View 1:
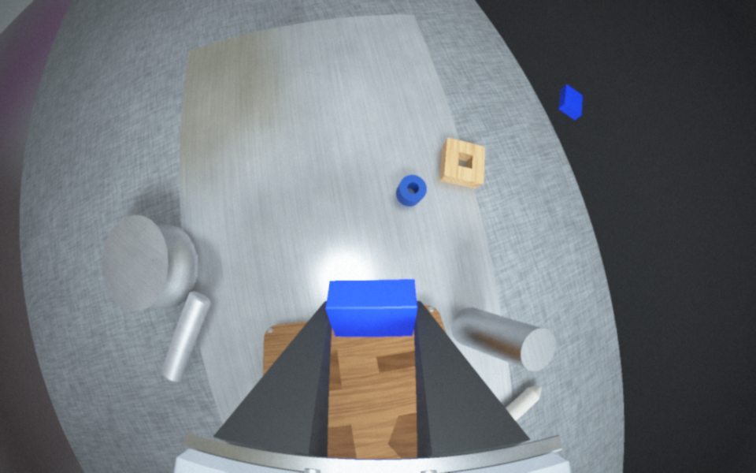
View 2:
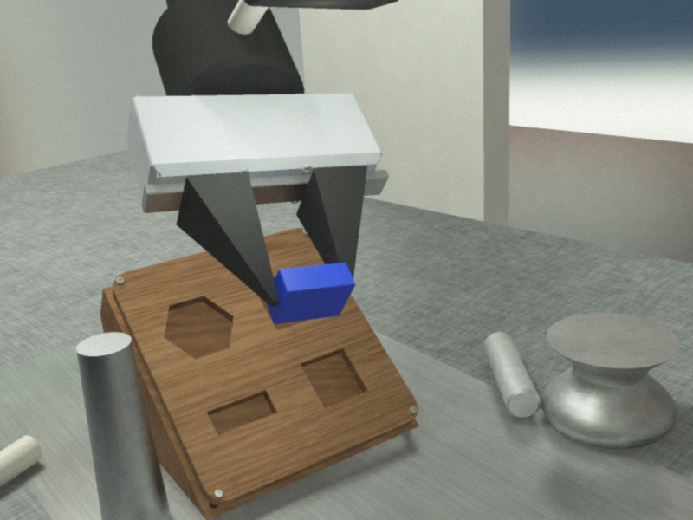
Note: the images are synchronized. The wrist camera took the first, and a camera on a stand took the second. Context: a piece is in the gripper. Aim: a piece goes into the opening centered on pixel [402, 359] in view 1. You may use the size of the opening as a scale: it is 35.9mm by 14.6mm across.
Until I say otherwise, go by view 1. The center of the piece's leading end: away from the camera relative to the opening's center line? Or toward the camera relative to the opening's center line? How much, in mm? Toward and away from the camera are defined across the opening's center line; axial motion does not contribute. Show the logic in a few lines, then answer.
View 1: leading end at (373,324), opening at (402,359)
View 2: leading end at (302,309), opening at (242,412)
Let g be the gap along the axis, d the offset away from view 1's camera, and s the offset to the right in view 1
s ≈ -17.6 mm
In view 1 it looks 13.5 mm out along the axis: 0.39 g + 0.92 d + 0.1 s = 13.5
In view 2 it looks 56.2 mm out along the axis: 0.47 g - 0.75 d - 0.46 s = 56.2
Solving: g = 76.8 mm, d = -16.0 mm
=> 16.0 mm toward

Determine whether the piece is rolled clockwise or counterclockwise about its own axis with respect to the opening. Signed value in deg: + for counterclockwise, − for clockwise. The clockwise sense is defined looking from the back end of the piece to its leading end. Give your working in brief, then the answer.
Across its leading end, its midline runs from (337,324) to (410,323)
Matched to the opening, that would run from (337,329) to (409,317)
So it's rolled about 10° clockwise
=> -10
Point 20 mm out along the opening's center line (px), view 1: (404,347)
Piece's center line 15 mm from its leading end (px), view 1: (372,308)
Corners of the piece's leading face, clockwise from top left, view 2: (266,302), (329,295), (338,315), (274,324)
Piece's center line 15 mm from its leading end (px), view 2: (311,291)
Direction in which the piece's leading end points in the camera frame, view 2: [-0.30, 0.61, 0.73]
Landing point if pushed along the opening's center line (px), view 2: (268,383)
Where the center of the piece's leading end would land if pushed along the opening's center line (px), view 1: (375,377)
